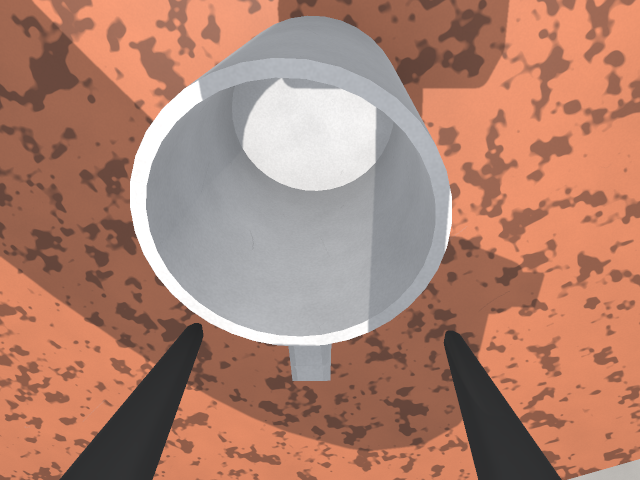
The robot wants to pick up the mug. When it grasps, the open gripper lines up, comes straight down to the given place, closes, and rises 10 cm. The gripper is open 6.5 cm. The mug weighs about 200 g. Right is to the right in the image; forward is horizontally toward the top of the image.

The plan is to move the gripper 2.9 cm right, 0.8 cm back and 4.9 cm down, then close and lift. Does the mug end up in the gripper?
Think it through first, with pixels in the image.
Open fingertips: (316, 261) and (494, 265)
Their height above the table: 4.1 cm
Way in: a finger hits the mug at (310, 332).
Answer: No

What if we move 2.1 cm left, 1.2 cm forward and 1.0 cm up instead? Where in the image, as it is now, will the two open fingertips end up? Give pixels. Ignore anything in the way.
(99, 318) and (369, 325)

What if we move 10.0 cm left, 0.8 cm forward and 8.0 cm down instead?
(14, 181) and (166, 184)
